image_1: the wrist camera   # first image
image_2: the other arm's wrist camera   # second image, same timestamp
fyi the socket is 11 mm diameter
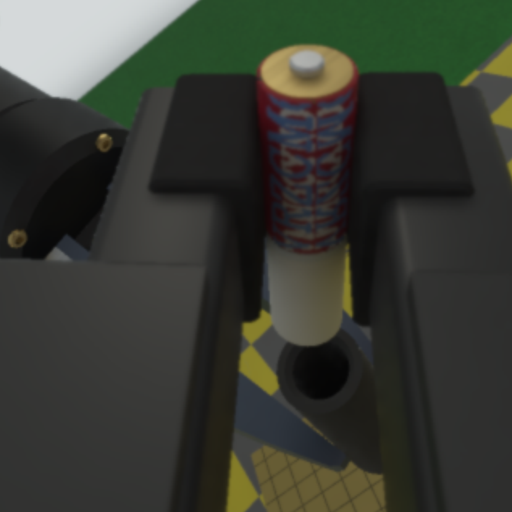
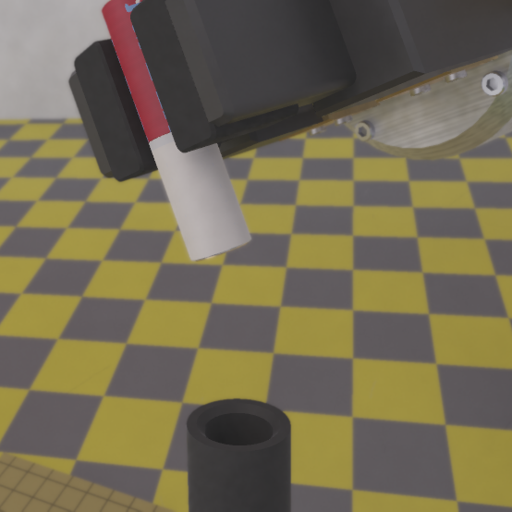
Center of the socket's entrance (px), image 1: (318, 367)
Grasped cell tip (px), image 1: (306, 315)
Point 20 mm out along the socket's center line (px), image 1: (278, 321)
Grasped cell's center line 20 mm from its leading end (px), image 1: (306, 225)
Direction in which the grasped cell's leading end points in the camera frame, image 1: [0.07, 0.76, 0.65]
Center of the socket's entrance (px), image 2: (238, 423)
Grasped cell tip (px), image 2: (221, 251)
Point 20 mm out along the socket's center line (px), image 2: (237, 302)
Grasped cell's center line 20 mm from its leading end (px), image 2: (180, 136)
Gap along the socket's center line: 26 mm
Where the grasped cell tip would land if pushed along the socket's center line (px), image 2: (224, 401)
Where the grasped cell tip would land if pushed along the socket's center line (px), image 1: (356, 379)
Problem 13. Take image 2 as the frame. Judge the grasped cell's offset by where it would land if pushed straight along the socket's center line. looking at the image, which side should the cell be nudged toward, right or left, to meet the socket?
right
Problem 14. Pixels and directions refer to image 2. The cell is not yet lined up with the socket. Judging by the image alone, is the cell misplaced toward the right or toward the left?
Toward the left
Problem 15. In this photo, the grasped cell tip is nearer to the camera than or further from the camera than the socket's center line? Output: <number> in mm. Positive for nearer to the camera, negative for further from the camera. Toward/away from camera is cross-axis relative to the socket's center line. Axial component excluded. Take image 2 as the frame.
-7
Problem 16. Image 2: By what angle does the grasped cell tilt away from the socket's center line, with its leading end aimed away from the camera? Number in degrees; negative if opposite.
-10
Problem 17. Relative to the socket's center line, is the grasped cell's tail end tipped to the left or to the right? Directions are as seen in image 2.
Left
